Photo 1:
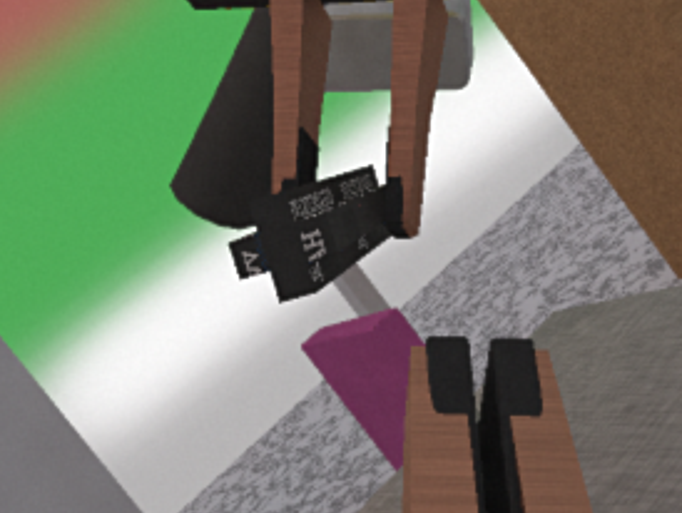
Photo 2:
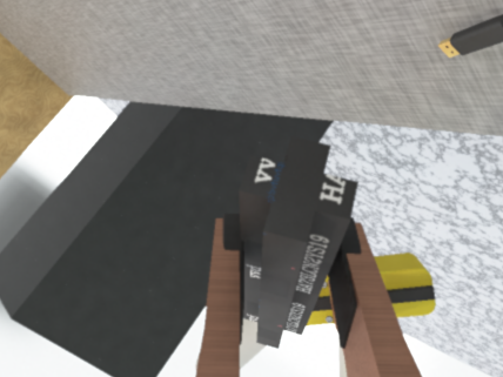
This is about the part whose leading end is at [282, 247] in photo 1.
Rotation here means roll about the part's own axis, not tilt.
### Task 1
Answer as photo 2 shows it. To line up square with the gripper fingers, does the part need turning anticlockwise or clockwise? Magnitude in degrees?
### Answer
16 deg anticlockwise
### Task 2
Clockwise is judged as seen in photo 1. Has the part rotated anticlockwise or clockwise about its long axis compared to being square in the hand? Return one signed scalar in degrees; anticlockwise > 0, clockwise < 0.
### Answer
16
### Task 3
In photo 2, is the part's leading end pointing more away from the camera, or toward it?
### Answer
Away
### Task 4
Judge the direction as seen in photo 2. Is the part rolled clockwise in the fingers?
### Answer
Yes
